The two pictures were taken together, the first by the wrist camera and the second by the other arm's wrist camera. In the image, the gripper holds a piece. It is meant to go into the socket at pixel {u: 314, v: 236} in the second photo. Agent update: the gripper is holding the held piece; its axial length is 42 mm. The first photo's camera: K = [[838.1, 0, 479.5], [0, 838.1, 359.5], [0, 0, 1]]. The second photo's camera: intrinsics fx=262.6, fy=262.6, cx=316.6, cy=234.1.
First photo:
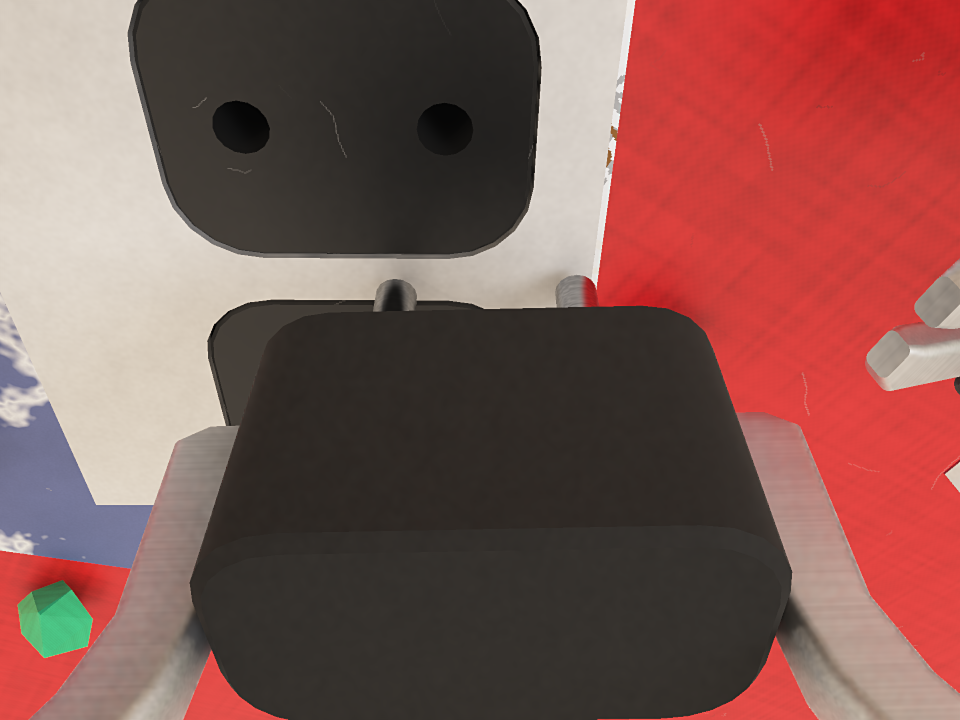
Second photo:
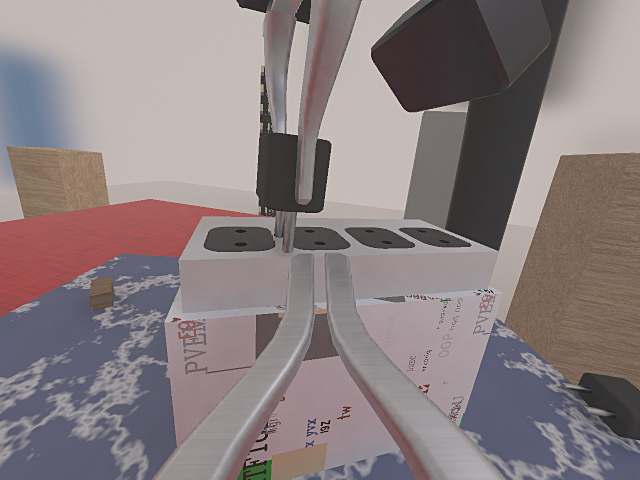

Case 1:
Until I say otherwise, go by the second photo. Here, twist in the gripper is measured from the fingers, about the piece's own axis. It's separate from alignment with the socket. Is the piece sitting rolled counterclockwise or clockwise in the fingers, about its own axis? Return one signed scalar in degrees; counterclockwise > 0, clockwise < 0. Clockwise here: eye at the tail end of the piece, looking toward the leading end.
0
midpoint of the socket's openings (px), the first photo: x=343, y=128
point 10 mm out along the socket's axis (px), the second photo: x=316, y=217
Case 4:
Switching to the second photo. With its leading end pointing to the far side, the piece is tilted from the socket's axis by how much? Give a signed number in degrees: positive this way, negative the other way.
-1
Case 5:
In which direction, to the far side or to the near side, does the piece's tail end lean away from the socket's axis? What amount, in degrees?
far side, 1°
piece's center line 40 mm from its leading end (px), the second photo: x=291, y=144
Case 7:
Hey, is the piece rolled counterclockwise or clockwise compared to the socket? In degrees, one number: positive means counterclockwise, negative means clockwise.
2
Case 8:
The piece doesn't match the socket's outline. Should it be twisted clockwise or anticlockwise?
clockwise
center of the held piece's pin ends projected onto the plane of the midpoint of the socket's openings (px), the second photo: x=282, y=247
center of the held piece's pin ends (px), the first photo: x=485, y=291
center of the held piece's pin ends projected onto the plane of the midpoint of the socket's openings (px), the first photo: x=485, y=283
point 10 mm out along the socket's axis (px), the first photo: x=330, y=182
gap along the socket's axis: 2 mm
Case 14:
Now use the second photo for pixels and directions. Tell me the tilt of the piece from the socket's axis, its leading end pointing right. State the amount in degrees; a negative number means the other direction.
-2
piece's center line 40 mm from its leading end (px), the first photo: x=490, y=617
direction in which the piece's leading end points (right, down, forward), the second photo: [-0.12, 0.96, 0.27]
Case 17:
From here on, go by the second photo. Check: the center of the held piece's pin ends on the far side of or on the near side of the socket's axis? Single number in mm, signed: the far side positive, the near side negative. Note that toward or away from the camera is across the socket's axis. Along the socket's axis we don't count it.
-17
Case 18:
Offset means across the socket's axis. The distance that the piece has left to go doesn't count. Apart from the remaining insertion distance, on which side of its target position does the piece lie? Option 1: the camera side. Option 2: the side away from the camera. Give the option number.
1
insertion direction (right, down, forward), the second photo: [-0.08, 0.95, 0.29]
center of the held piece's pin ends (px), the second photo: x=282, y=243
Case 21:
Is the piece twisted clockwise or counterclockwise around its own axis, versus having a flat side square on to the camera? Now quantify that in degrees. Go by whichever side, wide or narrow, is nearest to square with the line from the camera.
counterclockwise, 13°
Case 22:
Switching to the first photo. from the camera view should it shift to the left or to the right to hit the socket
to the left
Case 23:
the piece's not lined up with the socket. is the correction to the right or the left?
to the left
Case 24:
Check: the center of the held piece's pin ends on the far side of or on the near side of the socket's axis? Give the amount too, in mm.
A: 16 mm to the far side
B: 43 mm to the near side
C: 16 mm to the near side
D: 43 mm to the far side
A
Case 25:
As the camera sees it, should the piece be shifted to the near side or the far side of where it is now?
the near side
